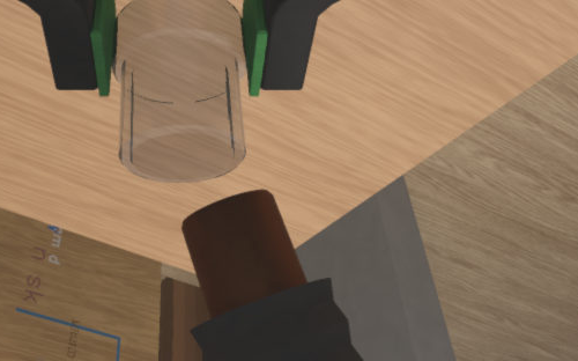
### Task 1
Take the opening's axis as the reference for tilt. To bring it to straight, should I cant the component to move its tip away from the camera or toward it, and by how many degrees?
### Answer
Tip away from the camera, 9°
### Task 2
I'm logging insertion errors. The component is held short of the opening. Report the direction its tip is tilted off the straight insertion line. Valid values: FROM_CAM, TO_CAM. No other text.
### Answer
TO_CAM
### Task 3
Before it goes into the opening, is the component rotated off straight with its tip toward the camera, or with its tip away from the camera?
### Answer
It's rotated with its tip toward the camera.
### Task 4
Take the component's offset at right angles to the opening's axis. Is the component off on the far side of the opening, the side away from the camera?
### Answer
Yes
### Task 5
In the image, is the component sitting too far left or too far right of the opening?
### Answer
Right
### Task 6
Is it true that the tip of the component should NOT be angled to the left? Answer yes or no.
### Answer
yes
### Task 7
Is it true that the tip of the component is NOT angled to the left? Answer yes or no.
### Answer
no
